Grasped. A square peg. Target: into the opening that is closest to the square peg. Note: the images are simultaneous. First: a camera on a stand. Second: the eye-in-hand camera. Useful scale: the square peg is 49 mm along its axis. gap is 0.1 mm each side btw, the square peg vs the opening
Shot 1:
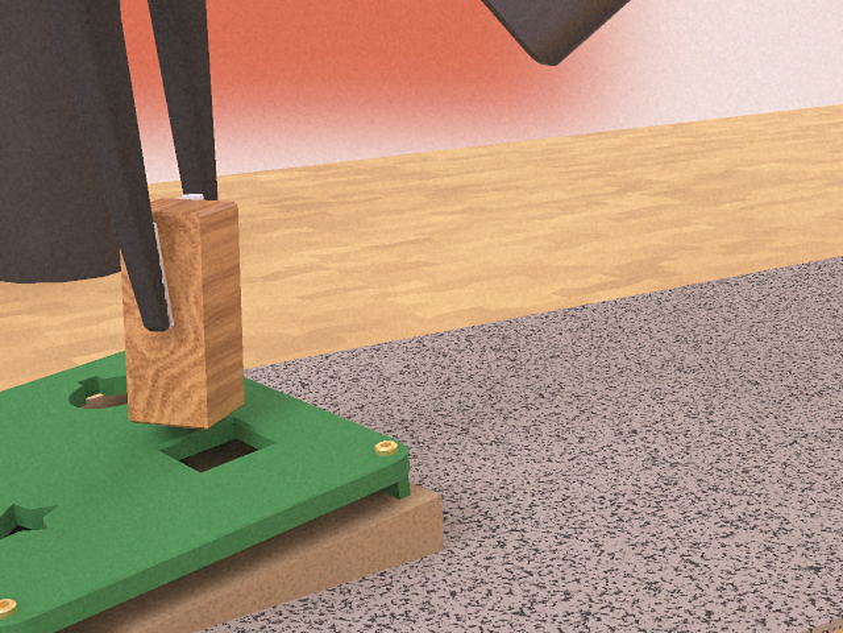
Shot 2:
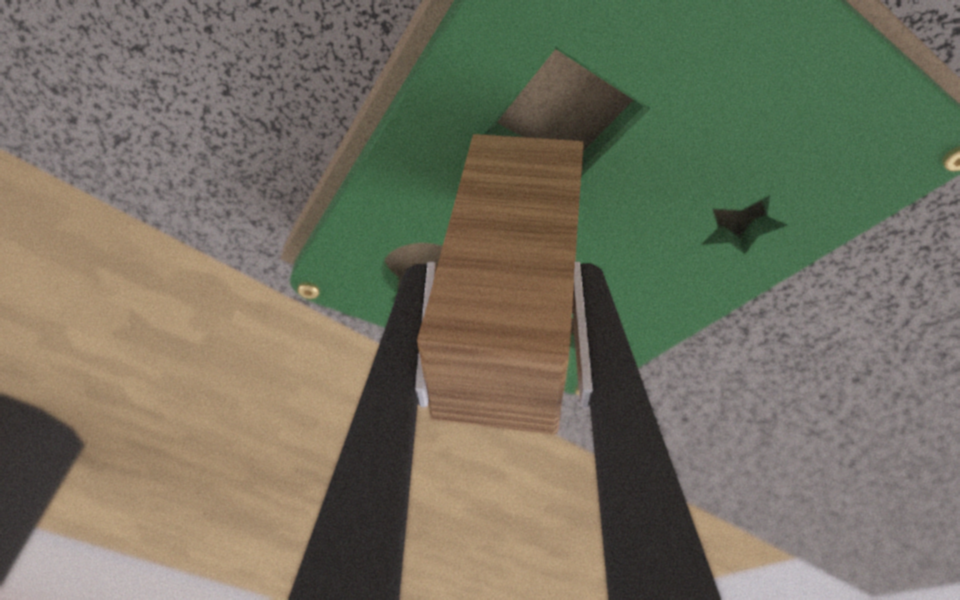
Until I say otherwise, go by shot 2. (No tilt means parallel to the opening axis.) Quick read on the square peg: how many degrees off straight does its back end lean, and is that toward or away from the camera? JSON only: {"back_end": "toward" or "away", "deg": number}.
{"back_end": "toward", "deg": 5}
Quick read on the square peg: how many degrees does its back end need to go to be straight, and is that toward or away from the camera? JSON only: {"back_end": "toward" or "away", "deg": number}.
{"back_end": "away", "deg": 5}
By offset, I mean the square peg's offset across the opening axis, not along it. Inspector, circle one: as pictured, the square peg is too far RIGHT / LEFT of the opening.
Left
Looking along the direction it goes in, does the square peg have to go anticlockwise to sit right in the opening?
No
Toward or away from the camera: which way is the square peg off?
Away from the camera
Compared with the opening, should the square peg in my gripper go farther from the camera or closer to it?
It should go closer to the camera.
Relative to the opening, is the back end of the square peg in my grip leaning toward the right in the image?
No
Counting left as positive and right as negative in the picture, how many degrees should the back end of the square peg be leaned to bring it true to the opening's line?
-7°
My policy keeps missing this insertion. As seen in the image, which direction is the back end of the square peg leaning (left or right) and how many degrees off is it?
Left, 7 degrees
